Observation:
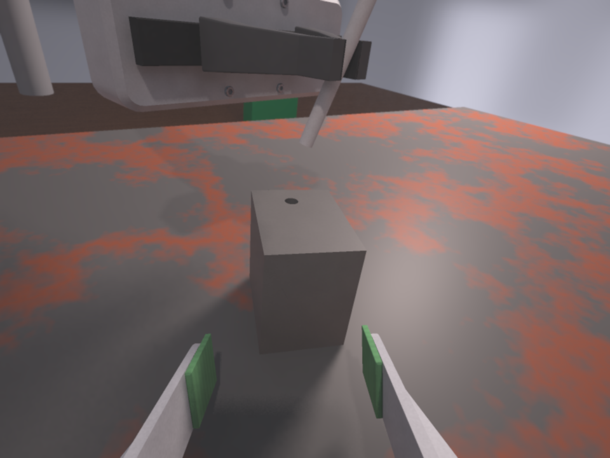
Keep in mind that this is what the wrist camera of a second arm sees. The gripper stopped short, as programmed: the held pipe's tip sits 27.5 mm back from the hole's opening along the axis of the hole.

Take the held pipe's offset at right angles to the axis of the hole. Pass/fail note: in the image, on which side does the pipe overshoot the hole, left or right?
Right
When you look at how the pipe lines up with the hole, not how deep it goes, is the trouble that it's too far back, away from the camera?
Yes
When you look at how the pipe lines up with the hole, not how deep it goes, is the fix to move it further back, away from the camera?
No
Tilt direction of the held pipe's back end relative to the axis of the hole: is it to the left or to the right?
right
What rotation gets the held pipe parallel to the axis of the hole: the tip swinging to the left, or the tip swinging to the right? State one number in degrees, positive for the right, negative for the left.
17
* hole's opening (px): [291, 201]
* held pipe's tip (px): [305, 144]
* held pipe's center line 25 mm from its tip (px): [329, 88]
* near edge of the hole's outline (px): [291, 204]
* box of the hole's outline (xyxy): [284, 198, 298, 204]
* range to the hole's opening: 16.2 cm
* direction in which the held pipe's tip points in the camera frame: [-0.39, 0.82, 0.42]
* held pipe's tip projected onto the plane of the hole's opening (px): [299, 199]
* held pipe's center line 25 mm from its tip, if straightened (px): [311, 83]
